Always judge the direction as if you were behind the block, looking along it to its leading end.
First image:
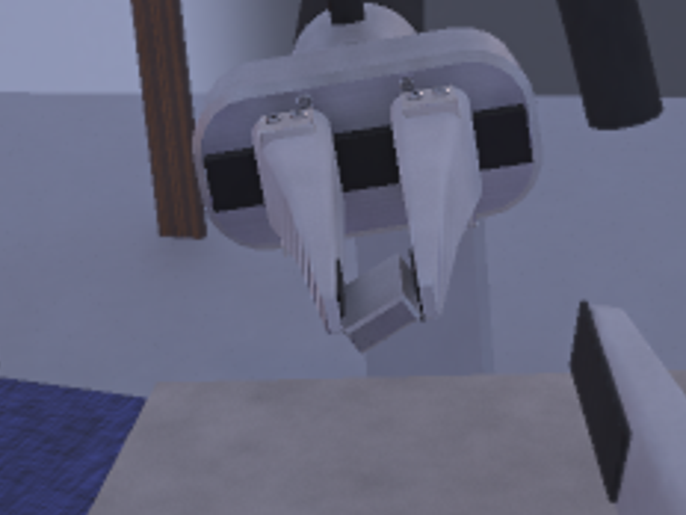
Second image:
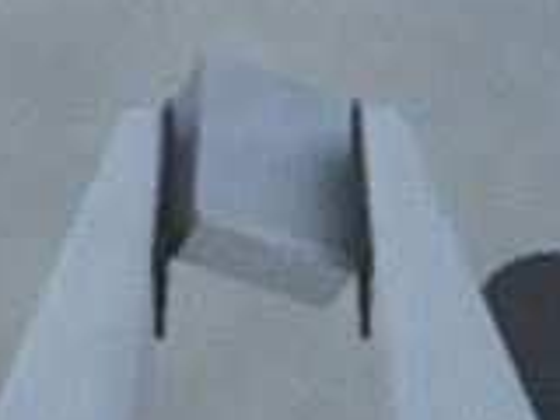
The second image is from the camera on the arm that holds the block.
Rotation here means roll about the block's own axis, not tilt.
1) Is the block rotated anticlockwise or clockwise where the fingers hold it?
clockwise
